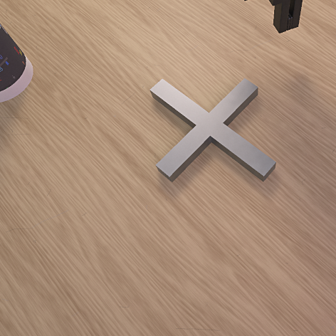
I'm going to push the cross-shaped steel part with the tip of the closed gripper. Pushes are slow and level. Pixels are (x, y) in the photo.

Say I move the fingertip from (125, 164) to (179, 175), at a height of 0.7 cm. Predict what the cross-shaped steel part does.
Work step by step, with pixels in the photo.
In the photo, it goes mostly right.
The center of mass is at (210, 127).
The push's line passes below the center of mass.
Pushing right, below the center of mass, turns it counterclockwise.
Answer: It slides, and turns counterclockwise by about 20° (seen from above).
